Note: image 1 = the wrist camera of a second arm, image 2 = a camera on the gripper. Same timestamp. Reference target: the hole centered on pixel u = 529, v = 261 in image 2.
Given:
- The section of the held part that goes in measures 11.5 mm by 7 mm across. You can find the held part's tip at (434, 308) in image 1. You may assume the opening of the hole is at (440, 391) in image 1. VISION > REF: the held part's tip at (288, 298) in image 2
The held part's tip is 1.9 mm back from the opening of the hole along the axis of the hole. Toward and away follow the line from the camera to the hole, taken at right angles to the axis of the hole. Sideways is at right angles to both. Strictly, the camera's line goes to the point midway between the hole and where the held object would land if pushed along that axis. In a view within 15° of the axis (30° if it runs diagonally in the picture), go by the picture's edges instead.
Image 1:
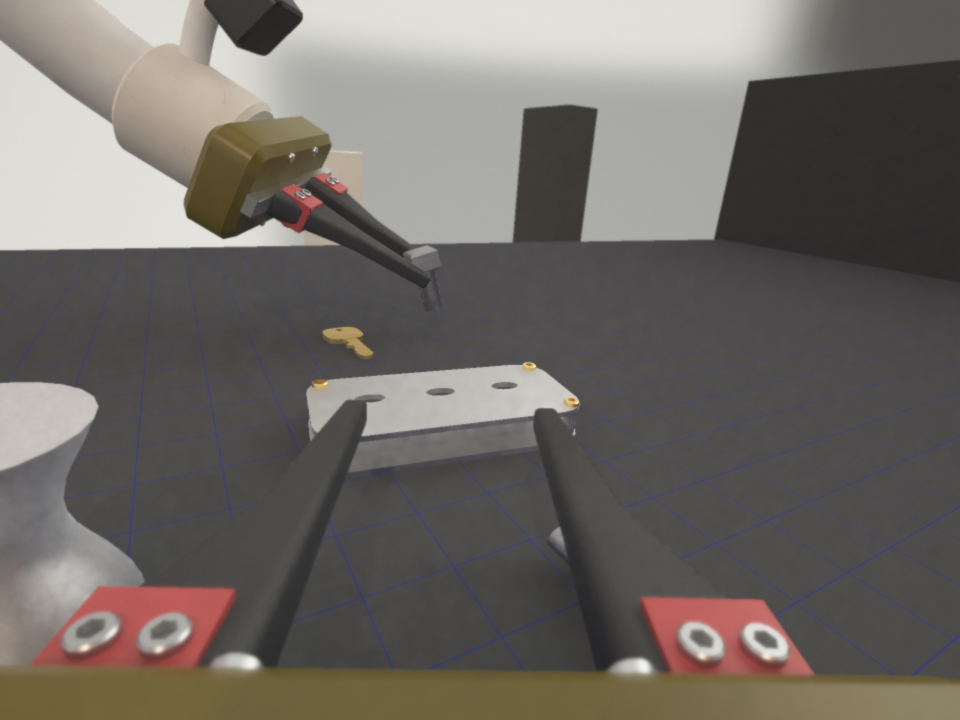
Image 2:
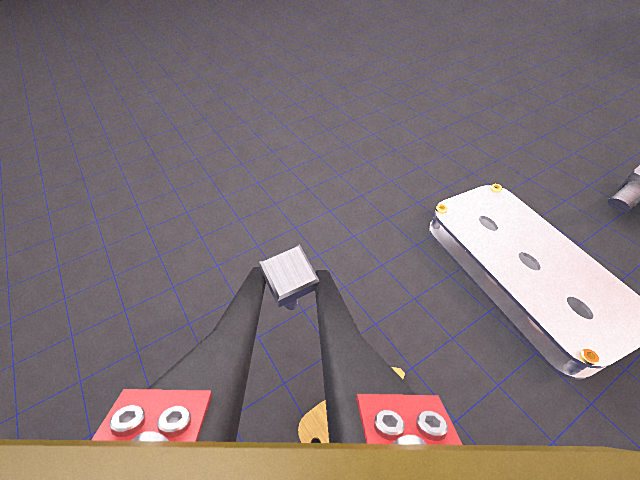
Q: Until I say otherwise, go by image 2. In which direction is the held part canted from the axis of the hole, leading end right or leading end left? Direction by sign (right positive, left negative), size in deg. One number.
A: -12
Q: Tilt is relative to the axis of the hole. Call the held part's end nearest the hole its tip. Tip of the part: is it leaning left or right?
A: Left.
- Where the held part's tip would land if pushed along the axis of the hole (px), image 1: (434, 311)
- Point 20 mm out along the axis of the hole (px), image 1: (442, 343)
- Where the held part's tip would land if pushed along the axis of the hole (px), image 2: (288, 300)
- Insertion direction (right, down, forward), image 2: [0.03, 0.64, 0.77]
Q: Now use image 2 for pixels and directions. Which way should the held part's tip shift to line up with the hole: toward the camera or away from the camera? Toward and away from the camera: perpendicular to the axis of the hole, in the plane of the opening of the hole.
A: Away
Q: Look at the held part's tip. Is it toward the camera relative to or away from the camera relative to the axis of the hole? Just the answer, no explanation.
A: Toward
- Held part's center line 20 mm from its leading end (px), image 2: (288, 284)
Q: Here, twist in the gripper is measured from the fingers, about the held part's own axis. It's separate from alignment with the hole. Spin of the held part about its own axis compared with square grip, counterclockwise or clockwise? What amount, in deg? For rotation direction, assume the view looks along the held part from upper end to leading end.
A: 28 degrees counterclockwise
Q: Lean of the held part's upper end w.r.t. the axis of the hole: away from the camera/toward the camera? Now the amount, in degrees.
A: 11 degrees toward
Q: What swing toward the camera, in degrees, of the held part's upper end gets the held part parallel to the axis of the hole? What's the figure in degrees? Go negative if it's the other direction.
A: -11
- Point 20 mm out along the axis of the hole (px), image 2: (550, 233)
